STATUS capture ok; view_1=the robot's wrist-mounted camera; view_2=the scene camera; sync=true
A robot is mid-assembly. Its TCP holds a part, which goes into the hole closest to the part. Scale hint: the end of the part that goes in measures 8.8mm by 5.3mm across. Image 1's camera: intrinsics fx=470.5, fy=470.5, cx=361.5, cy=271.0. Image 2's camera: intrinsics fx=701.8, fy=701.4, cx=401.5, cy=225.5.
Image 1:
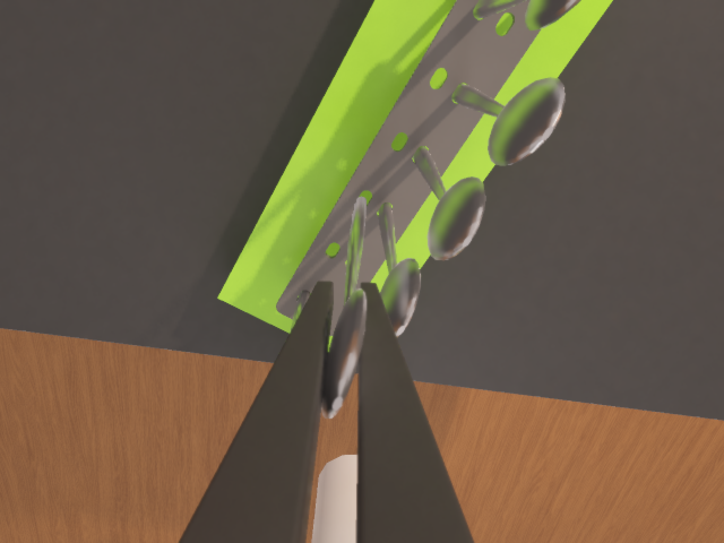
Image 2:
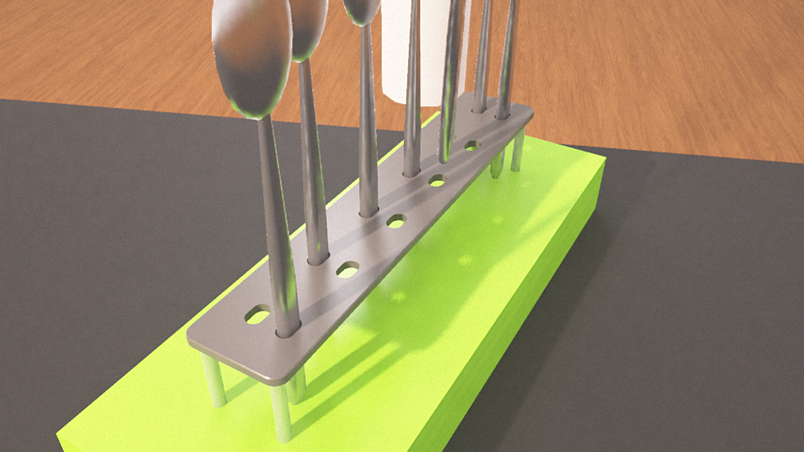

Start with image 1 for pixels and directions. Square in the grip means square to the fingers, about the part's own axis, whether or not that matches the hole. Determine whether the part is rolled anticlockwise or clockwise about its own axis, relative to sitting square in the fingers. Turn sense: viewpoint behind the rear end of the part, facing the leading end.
Clockwise
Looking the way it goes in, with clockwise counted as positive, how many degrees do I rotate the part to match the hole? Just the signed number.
+10
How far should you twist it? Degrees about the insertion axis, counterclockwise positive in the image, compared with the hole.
-10
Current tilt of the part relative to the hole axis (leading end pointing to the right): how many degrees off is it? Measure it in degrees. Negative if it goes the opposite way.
1
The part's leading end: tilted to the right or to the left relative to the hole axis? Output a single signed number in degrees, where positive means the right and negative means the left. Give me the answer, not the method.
1
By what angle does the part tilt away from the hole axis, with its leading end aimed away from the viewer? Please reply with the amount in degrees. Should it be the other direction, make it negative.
1
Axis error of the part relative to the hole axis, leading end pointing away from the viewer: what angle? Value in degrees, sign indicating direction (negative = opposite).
1
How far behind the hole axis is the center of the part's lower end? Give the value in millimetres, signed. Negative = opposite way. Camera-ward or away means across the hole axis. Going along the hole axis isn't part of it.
-1.2
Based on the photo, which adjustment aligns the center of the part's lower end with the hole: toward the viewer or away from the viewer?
Away
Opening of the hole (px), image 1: (364, 199)
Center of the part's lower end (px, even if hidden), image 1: (360, 202)
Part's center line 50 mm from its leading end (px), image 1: (356, 236)
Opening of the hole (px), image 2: (437, 180)
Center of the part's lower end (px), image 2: (443, 160)
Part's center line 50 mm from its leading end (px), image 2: (454, 45)
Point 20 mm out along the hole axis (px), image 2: (439, 138)
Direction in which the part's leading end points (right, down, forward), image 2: [-0.04, 0.79, 0.61]
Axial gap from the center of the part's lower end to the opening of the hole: 10.2 mm
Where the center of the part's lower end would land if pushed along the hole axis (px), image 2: (442, 181)
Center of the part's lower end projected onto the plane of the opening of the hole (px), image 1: (360, 197)
